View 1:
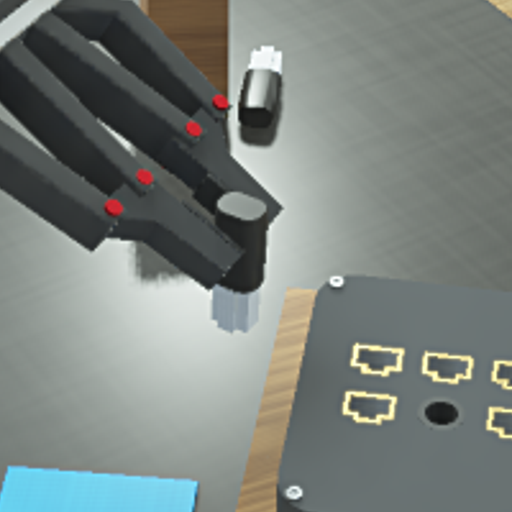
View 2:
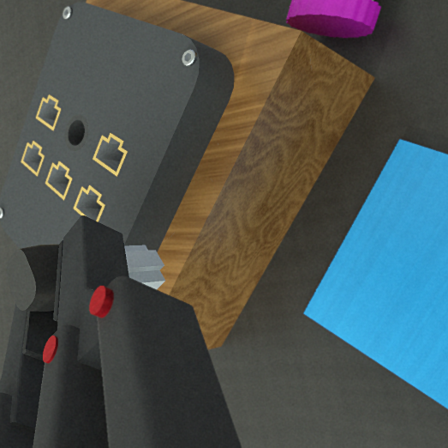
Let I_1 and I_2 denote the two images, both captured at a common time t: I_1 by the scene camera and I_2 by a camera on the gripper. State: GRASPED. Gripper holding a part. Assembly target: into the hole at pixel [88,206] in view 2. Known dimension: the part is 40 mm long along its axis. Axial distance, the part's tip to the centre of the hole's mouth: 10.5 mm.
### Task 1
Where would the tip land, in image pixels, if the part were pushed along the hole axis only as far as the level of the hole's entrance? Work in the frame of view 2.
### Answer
(173, 268)
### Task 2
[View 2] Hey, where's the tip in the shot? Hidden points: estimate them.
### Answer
(149, 269)
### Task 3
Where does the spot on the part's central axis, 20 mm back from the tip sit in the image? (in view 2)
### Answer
(92, 273)
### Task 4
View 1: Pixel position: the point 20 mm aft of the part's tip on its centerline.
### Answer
(238, 265)
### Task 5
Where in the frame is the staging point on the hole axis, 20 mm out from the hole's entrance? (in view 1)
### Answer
(381, 305)
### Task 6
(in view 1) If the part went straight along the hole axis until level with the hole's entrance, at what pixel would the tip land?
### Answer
(234, 347)
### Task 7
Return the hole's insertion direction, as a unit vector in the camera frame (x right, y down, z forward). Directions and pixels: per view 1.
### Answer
[-0.08, 0.77, 0.63]
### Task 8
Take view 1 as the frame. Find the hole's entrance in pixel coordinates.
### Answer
(377, 357)
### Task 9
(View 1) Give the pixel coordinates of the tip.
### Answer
(234, 320)
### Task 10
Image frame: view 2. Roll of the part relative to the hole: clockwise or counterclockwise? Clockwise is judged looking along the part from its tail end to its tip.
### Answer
Clockwise
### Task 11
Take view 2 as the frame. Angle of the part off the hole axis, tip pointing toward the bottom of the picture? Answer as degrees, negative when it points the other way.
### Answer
-1
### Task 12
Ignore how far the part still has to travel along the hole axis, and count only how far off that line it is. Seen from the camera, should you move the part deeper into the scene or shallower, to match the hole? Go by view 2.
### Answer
Deeper
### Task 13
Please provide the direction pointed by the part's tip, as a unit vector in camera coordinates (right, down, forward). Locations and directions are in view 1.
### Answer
[-0.12, 0.80, 0.59]
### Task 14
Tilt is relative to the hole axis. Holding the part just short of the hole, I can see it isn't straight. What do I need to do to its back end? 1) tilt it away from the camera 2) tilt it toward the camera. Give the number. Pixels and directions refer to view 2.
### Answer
2
